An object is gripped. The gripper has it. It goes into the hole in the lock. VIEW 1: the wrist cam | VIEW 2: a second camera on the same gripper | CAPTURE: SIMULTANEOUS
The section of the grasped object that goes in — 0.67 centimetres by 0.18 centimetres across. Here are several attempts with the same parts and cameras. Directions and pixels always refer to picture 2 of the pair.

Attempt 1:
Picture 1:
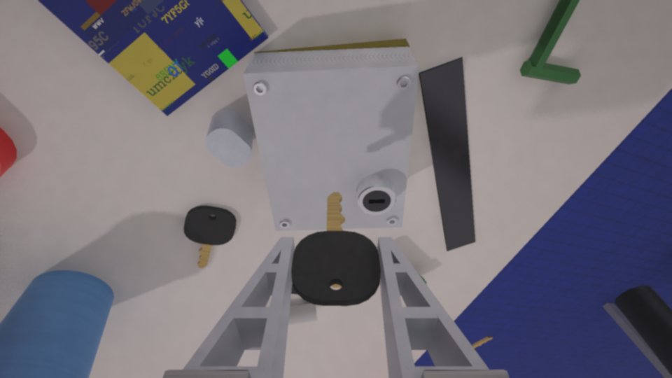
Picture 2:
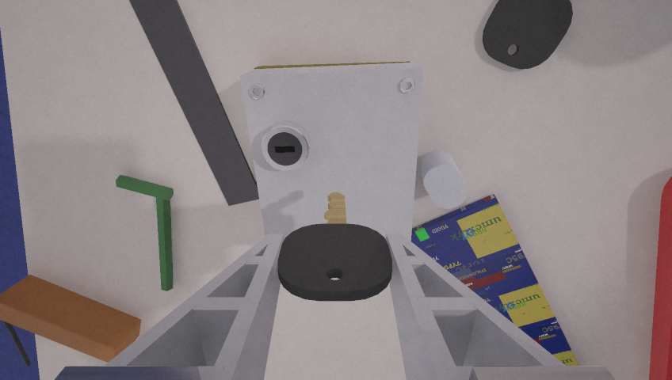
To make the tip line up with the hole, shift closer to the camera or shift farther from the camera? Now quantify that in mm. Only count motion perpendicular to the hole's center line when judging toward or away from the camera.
9.0 mm closer

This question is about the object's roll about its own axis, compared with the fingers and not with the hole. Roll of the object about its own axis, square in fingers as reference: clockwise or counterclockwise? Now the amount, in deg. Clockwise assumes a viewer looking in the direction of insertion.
0°

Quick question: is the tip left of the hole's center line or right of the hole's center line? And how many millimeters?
20.4 mm right
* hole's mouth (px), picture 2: (284, 149)
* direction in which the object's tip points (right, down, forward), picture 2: [0.00, -0.43, 0.90]

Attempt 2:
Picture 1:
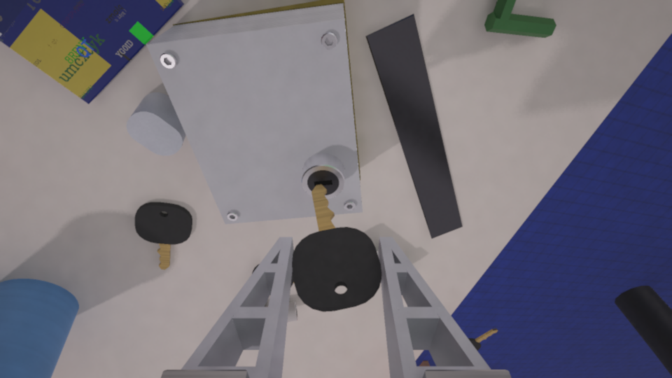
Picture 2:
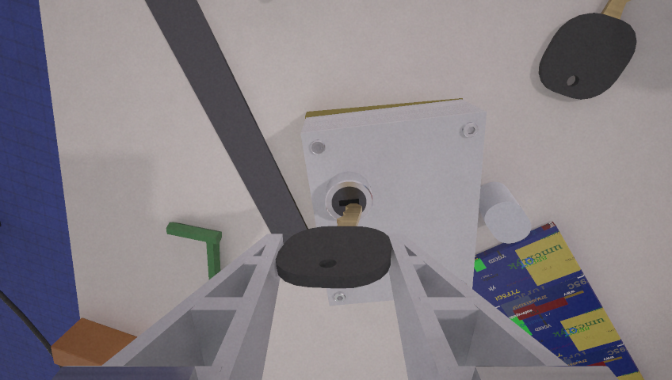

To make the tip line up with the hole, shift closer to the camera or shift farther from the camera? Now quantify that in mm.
0.3 mm closer

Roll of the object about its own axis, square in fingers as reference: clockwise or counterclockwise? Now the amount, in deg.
4° counterclockwise

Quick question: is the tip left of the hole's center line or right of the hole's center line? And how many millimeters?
1.5 mm right
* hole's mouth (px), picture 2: (349, 202)
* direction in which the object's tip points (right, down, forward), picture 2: [0.18, -0.29, 0.94]

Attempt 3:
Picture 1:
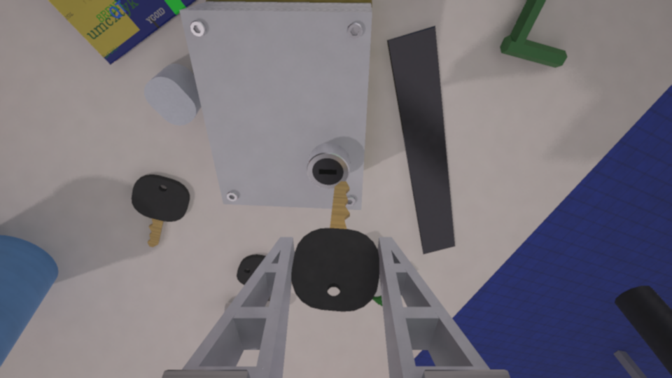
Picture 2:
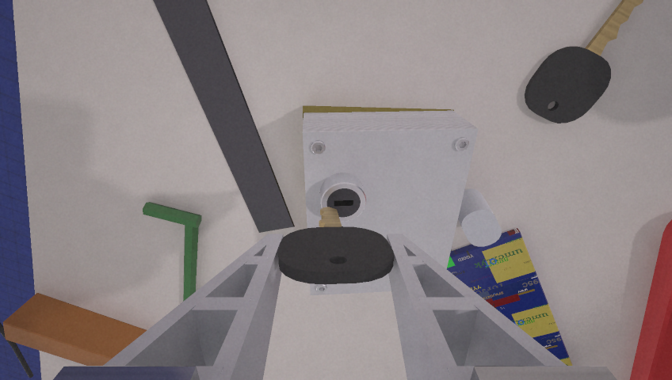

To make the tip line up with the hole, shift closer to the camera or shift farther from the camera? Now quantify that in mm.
1.8 mm farther

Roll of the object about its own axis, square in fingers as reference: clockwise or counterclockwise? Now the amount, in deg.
0°

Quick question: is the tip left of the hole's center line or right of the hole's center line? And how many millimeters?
6.5 mm left
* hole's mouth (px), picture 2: (343, 203)
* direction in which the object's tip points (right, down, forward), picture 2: [-0.08, -0.24, 0.97]

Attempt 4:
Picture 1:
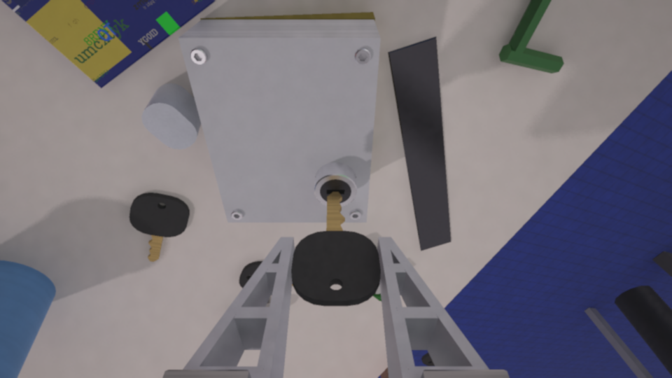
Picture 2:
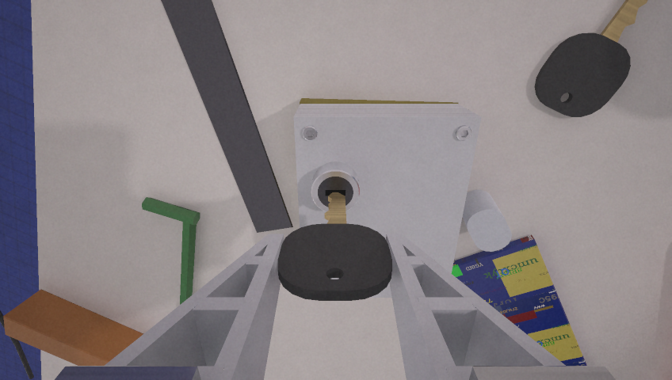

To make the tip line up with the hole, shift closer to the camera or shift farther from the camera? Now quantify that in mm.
0.1 mm closer

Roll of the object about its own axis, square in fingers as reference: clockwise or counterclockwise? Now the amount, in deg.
0°

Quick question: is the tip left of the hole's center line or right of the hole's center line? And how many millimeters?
0.1 mm left
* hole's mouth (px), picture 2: (335, 192)
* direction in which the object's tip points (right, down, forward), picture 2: [0.00, -0.43, 0.90]
